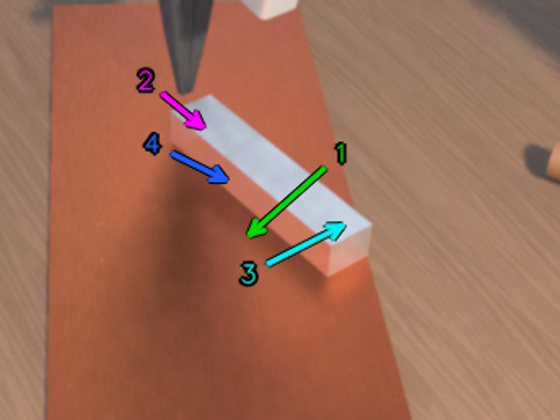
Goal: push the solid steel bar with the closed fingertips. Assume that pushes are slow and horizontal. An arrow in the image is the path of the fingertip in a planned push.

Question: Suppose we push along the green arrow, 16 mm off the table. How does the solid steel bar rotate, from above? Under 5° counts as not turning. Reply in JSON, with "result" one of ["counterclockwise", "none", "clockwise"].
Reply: {"result": "clockwise"}
